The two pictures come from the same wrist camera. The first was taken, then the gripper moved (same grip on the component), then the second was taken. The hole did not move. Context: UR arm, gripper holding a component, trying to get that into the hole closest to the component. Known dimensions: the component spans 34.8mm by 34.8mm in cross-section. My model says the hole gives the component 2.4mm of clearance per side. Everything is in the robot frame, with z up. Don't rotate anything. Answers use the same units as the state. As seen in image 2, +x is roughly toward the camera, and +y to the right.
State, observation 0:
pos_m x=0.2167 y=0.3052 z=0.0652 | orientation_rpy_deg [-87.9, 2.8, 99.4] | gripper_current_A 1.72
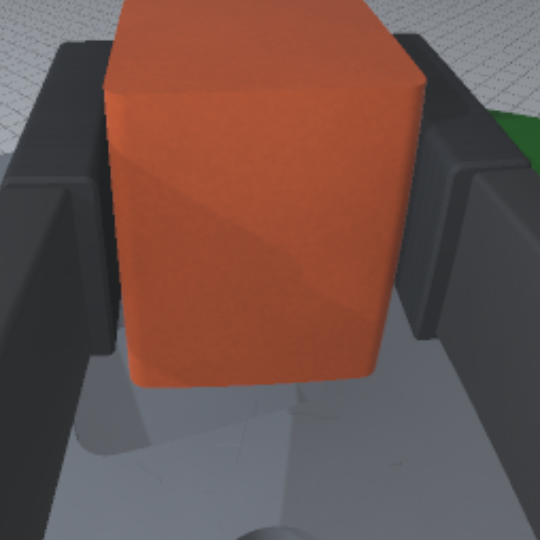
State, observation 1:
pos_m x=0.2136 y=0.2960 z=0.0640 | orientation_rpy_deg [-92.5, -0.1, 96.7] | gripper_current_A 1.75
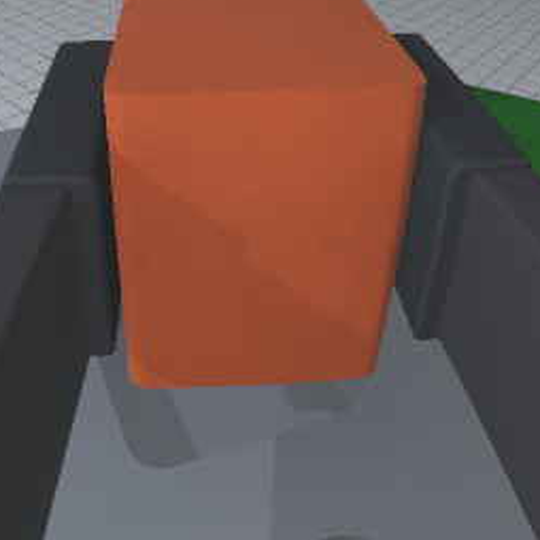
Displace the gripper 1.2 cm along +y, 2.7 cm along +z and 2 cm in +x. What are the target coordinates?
x=0.2336 y=0.3080 z=0.0910
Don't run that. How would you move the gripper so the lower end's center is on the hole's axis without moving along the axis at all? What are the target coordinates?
x=0.2128 y=0.2917 z=0.0640
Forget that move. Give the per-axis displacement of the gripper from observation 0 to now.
x=-0.0031 y=-0.0092 z=-0.0012
